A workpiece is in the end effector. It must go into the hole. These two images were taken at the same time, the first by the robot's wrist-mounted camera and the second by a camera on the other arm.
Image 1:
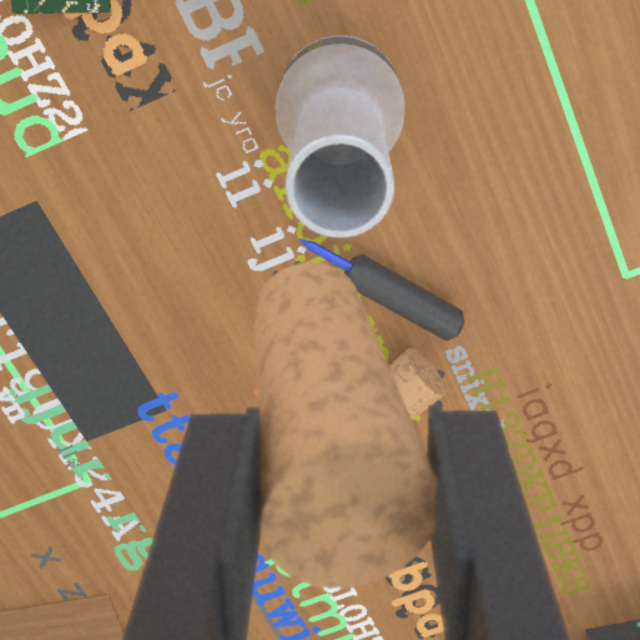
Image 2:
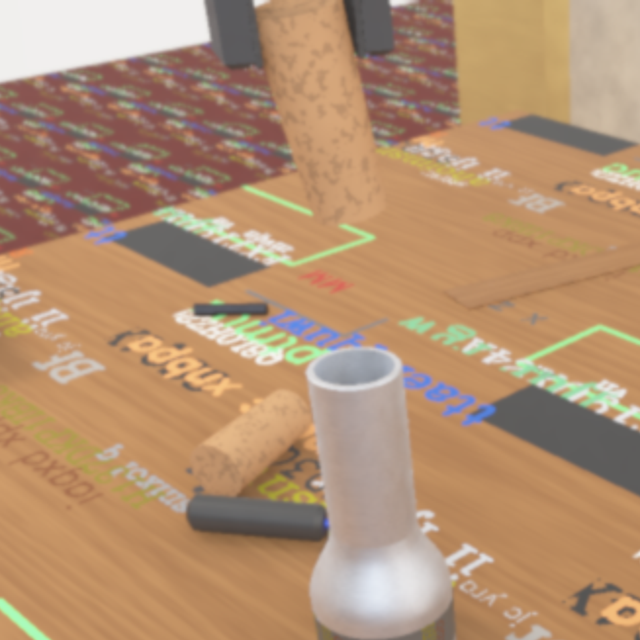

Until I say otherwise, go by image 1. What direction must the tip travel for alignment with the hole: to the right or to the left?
right
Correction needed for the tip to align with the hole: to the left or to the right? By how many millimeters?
right, 4.9 mm
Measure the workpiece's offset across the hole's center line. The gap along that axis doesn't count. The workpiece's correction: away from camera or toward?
Toward the camera.
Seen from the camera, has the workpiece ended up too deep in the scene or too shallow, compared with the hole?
Too deep
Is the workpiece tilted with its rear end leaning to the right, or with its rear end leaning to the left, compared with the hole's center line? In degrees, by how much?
right, 9°
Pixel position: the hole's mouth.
(340, 188)
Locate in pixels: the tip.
(307, 310)
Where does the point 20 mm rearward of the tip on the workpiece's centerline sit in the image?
(323, 381)
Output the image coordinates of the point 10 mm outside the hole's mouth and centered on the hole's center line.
(340, 206)
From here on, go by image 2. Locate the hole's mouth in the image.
(354, 366)
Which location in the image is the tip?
(350, 209)
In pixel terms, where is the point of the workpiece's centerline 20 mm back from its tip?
(326, 123)
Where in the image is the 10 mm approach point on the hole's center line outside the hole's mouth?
(349, 328)
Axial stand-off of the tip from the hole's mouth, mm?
35.3 mm
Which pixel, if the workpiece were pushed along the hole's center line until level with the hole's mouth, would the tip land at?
(366, 349)
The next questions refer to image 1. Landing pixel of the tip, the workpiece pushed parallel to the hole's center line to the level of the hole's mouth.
(315, 226)
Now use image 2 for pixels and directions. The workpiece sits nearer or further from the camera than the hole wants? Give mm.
Further, 9.5 mm.
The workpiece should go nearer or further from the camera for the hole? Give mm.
Nearer, 9.5 mm.
